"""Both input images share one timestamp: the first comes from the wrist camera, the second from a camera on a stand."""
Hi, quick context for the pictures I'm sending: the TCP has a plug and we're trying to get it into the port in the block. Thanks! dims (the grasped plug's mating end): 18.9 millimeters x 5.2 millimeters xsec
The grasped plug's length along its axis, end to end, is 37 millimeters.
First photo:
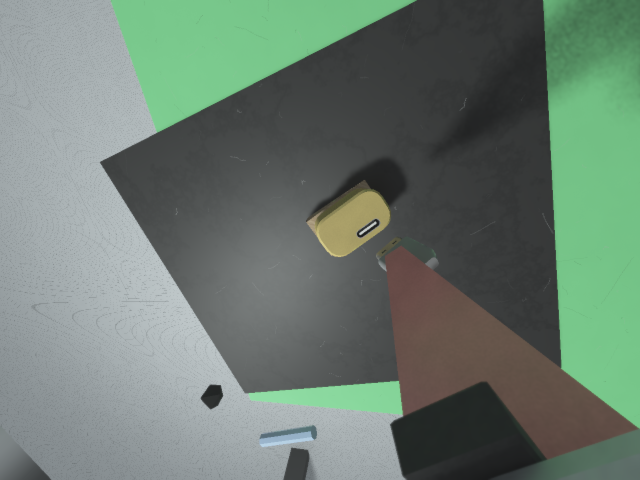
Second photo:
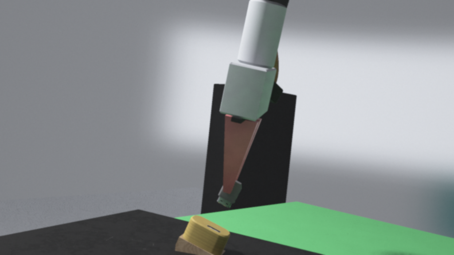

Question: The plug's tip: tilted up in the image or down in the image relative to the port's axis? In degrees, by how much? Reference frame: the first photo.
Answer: Up, 4°
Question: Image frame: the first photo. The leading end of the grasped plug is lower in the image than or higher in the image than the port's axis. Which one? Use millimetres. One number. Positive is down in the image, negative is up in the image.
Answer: 5.5
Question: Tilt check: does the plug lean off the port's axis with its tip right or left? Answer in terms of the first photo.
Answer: Left
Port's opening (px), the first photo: [368, 228]
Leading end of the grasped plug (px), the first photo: [388, 247]
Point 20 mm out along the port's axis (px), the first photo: [376, 233]
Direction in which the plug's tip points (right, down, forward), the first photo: [-0.21, -0.28, 0.94]
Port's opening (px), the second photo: [213, 228]
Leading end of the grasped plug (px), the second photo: [223, 204]
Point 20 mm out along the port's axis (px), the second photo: [219, 215]
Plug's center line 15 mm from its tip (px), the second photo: [228, 194]
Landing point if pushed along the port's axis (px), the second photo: [212, 229]
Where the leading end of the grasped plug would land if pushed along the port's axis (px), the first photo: [371, 235]
